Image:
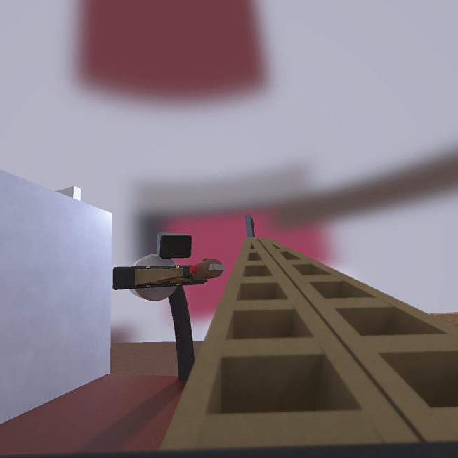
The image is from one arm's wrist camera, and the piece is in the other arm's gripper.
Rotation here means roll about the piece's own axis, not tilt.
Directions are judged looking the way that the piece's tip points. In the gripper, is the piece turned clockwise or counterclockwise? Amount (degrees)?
9° counterclockwise
